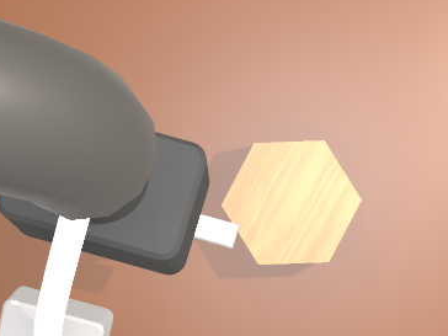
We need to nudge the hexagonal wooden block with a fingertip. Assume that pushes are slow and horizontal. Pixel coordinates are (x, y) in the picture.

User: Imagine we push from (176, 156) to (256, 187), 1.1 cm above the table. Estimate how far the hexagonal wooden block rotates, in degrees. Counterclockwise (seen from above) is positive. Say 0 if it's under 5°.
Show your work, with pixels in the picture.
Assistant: In the picture, it goes mostly right.
The center of mass is at (292, 201).
The push's line passes through the center of mass.
Pushing right, through the center of mass, slides it with almost no turn.
Answer: 0
